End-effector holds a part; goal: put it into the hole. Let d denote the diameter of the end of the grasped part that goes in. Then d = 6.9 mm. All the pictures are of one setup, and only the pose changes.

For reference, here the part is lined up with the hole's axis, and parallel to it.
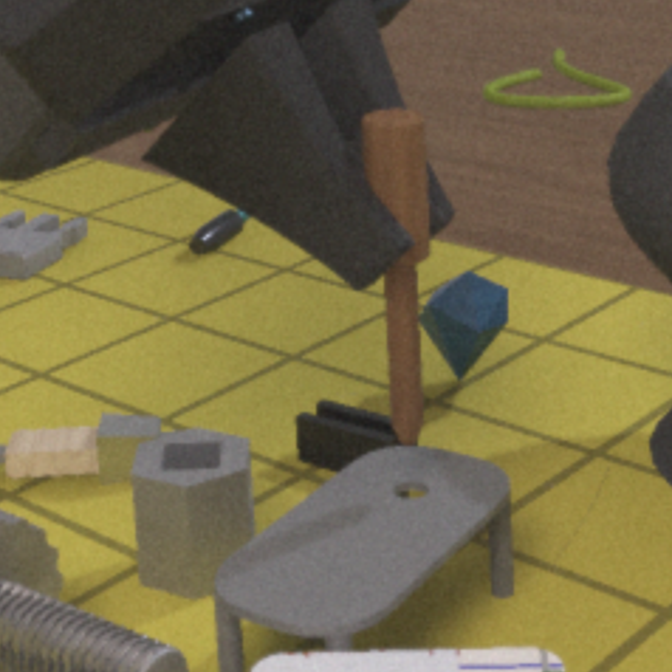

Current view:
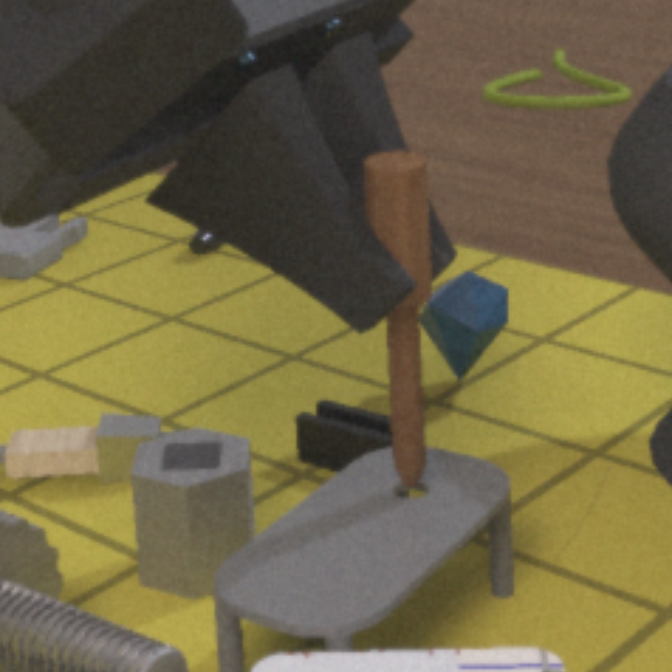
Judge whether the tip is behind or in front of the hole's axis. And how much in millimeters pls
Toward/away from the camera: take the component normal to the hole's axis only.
0.0 mm
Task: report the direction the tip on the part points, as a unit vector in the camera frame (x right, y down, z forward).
[0.06, 0.99, 0.14]
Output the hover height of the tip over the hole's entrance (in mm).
1.7 mm
